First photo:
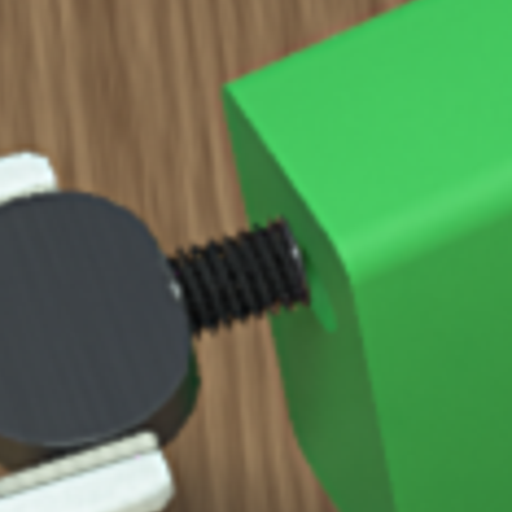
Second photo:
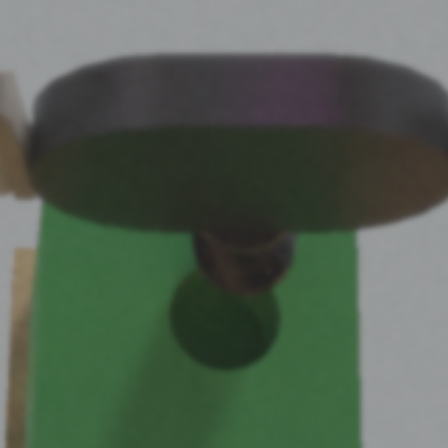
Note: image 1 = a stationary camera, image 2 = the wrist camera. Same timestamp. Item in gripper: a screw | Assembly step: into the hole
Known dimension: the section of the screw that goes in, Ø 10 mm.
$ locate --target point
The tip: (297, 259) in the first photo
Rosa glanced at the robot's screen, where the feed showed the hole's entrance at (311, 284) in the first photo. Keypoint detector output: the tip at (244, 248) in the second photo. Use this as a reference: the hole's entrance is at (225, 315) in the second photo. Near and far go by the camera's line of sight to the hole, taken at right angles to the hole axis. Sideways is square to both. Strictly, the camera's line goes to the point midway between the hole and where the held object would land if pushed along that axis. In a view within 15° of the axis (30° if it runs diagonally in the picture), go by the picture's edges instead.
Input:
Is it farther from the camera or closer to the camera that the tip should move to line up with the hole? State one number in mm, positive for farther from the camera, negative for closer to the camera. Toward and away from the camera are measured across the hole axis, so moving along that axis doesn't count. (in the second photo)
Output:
-6.4
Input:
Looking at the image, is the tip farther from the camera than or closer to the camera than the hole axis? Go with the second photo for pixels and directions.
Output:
Farther
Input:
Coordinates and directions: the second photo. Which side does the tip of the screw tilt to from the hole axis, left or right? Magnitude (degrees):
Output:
Right, 8 deg
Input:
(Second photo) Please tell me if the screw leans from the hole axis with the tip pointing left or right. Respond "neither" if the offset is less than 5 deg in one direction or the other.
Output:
Right
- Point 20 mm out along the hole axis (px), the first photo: (134, 365)
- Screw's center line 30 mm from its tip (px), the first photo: (11, 349)
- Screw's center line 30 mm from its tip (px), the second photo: (244, 123)
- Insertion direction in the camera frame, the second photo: [-0.15, 0.30, 0.94]
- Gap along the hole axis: 1.5 mm
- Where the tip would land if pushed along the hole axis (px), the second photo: (242, 252)
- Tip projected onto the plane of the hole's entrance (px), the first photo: (310, 254)
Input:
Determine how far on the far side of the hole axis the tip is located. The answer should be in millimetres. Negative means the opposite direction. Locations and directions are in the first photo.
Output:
-5.9
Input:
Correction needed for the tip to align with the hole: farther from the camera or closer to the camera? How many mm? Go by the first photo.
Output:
Farther, 5.9 mm
